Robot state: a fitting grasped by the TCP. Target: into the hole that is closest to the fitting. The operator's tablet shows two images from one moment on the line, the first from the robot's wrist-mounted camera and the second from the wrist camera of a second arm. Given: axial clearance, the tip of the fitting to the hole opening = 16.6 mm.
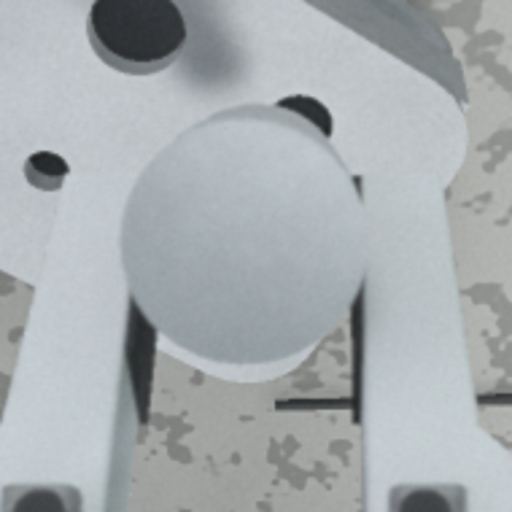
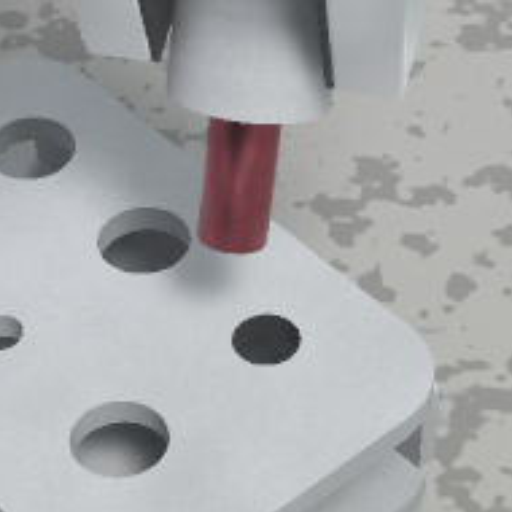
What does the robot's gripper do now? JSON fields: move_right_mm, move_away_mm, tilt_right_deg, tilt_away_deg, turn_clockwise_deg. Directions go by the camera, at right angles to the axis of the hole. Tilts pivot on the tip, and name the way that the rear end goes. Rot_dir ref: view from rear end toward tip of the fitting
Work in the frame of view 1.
{"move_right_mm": 4.9, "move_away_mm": 0.7, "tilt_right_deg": 0, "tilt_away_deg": 24, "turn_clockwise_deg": 0}
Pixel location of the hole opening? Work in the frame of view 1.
(299, 125)
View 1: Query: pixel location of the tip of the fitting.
(260, 177)
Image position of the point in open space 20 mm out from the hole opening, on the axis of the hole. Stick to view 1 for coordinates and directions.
(296, 197)
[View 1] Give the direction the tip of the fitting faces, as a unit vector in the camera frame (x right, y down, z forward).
[-0.03, -0.13, 0.99]
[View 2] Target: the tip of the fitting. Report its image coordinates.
(231, 241)
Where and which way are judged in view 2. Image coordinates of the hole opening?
(266, 339)
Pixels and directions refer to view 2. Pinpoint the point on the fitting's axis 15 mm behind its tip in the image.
(244, 131)
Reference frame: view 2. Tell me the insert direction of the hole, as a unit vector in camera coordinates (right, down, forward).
[0.04, 0.54, 0.84]
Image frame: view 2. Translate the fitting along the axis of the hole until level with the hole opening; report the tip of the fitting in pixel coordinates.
(234, 328)
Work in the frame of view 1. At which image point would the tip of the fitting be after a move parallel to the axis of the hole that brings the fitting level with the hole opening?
(265, 118)
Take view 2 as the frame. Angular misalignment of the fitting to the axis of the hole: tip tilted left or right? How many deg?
7.9° left
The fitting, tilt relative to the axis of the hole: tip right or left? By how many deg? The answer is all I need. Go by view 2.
7.9° left
